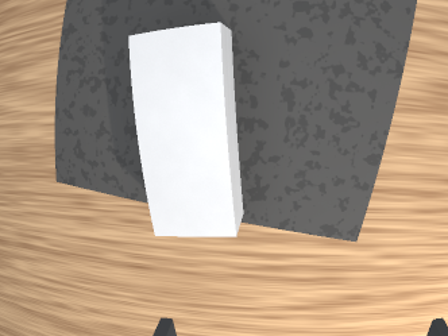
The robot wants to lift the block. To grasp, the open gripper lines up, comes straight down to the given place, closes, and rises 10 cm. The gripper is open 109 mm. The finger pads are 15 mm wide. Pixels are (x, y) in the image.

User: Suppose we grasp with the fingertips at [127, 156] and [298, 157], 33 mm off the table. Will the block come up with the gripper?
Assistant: Yes
